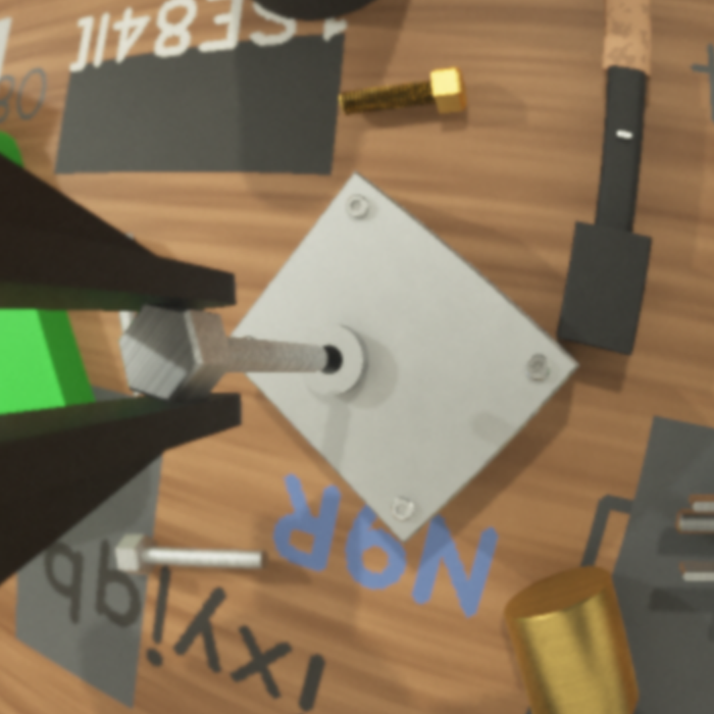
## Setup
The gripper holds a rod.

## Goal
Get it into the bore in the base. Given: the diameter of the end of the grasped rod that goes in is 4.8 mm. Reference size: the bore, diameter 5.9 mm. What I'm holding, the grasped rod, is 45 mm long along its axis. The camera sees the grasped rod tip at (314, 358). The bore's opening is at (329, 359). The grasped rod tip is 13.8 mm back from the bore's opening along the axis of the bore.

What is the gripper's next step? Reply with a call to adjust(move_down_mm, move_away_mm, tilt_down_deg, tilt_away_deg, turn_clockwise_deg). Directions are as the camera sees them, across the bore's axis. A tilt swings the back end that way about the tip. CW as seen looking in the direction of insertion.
adjust(0.4, 2.7, 2, 0, 0)
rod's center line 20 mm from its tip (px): (260, 355)
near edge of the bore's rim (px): (343, 358)
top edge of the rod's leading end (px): (313, 344)
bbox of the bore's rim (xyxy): [315, 344, 343, 374]
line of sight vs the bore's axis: 21.6°
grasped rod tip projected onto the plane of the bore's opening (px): (341, 356)
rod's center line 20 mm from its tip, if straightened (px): (260, 361)
